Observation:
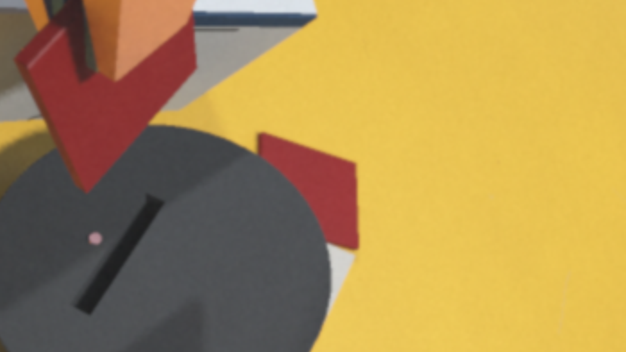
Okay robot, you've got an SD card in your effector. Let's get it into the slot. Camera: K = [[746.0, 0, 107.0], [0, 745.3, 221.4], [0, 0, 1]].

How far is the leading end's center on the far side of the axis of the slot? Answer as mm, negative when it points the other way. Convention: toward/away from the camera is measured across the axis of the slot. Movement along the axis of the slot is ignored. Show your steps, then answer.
Leading end at x=137, y=126, slot at x=119, y=251
Gap along the axis ≈ 28.0 mm
Pushed straight in, it lands at x=133, y=236
Its miss has a component of 14.6 px away from the camera
Scale that way ≈ 4.97 px/mm
Offset = 14.6 / 4.97 = 2.9 mm
So: 2.9
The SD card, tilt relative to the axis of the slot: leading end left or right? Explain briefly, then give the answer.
Leading end at x=137, y=126
10 mm back along its center line: x=128, y=90
If it were straight, that would be at x=139, y=74
The difference has a component of 10.7 px left
At about 7.84 px/mm, that's 10.7 / 7.84 = 1.4 mm
Its back end leans asin(1.4 / 10) = 8° that way, so its leading end points right
So: right
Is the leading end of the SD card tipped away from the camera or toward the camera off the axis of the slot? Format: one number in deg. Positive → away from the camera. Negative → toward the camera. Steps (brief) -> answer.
If it were straight, the SD card would be seen about 42° from end-on
It's seen about 28° from end-on
Its back end leans 42 - 28 = 14° toward the camera, so its leading end points away from the camera
So: 14
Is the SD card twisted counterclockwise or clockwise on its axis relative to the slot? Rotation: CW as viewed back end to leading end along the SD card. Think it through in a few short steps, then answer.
Across its leading end, its midline runs from x=81, y=189 to x=191, y=65
Matched to the slot, that would run from x=96, y=198 to x=177, y=58
So it's rolled about 12° clockwise
So: clockwise
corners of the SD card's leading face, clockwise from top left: x=185, y=61, x=197, y=69, x=87, y=194, x=75, y=185
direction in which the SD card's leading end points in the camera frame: [0.15, 0.35, 0.93]
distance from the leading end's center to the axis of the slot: 3.7 mm
